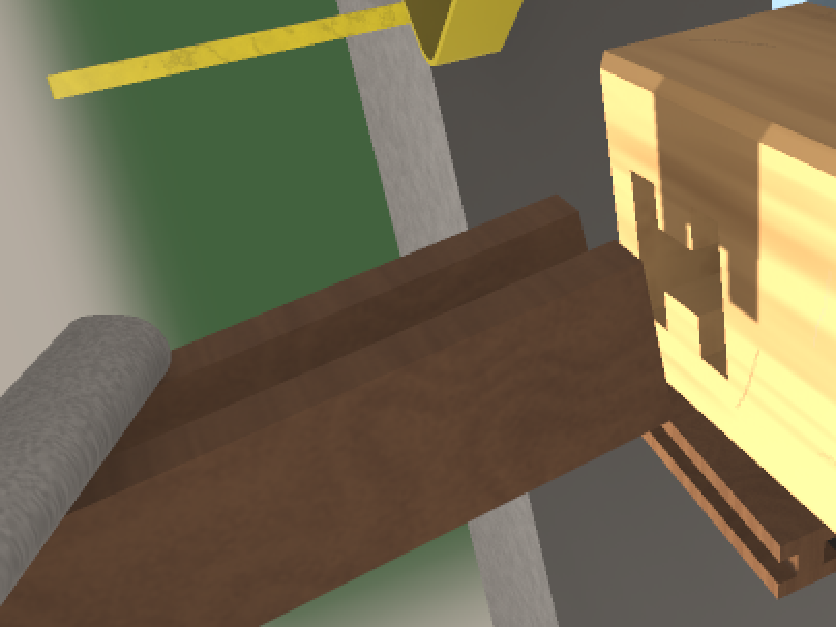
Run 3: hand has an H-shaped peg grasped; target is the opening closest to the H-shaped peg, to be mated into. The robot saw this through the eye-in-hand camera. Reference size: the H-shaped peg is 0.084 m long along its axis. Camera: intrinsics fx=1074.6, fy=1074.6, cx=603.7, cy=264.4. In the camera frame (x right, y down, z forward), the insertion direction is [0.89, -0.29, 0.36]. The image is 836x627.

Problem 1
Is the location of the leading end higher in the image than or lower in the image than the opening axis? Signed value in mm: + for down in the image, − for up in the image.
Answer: 1.1
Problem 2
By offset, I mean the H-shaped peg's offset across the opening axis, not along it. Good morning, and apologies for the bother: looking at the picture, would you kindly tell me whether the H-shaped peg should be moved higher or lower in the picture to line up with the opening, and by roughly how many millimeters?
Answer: Higher, by 1.1 mm
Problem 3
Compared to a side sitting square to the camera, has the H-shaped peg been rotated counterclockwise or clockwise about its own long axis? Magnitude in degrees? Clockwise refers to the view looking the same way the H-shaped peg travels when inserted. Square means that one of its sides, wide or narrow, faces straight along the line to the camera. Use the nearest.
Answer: clockwise, 34 degrees
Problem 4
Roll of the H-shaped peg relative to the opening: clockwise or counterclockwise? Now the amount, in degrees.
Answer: clockwise, 2 degrees
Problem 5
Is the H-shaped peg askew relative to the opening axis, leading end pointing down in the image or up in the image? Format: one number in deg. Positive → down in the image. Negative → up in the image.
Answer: -5
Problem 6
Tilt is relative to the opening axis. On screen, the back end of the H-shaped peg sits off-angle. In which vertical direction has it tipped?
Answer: Down
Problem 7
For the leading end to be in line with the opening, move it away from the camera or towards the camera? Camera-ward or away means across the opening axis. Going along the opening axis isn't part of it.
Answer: away
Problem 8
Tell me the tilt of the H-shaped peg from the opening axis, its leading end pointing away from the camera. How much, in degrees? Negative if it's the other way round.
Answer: -3
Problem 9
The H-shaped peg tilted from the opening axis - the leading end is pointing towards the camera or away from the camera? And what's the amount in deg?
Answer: towards, 3 degrees
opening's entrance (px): [677, 271]
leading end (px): [613, 303]
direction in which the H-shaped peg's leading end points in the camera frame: [0.87, -0.38, 0.31]
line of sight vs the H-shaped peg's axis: 72 degrees
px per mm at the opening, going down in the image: 8.6
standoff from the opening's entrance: 11.6 mm
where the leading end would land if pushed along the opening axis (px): [707, 271]
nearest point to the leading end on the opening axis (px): [588, 301]
